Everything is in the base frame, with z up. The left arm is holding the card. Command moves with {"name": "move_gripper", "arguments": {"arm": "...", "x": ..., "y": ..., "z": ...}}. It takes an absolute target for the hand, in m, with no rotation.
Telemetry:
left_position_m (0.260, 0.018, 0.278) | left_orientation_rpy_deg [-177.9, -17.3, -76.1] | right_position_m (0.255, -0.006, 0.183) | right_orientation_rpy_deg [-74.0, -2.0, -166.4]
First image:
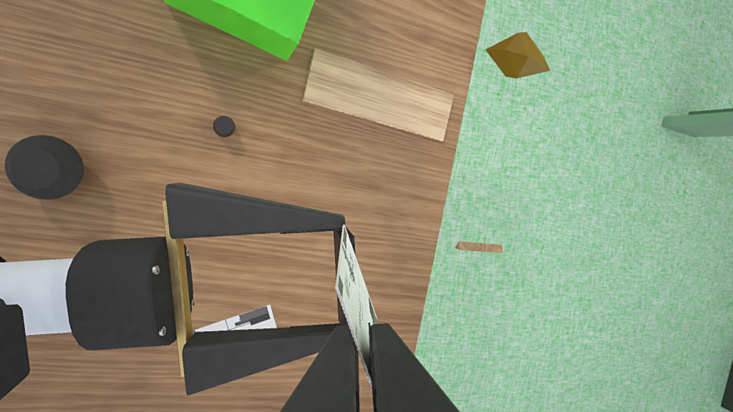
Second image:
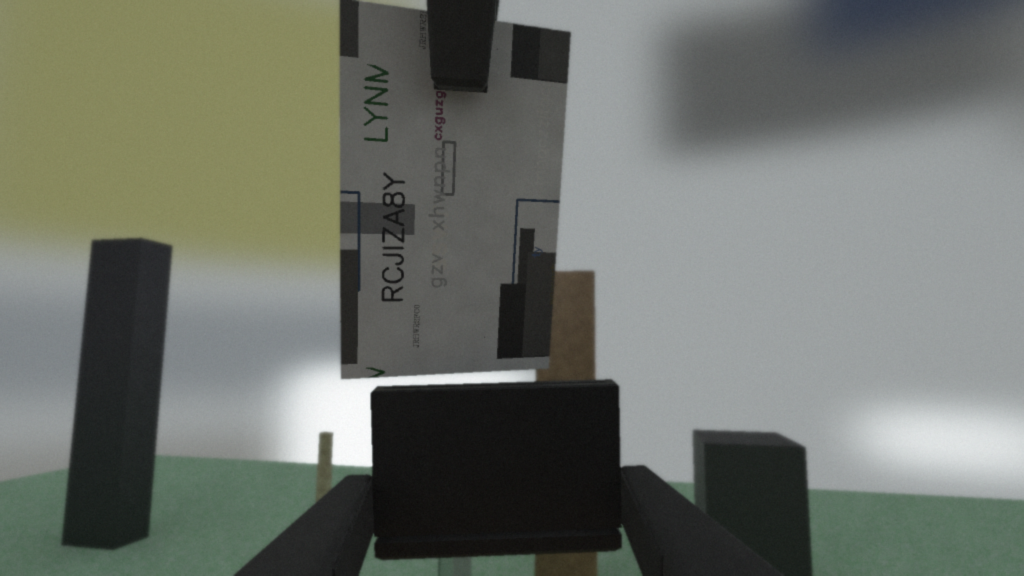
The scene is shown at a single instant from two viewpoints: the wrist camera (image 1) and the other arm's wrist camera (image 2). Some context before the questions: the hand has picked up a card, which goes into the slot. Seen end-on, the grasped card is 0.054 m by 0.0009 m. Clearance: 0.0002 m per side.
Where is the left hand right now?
(0.260, 0.018, 0.278)

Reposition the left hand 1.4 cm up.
{"name": "move_gripper", "arguments": {"arm": "left", "x": 0.260, "y": 0.018, "z": 0.292}}
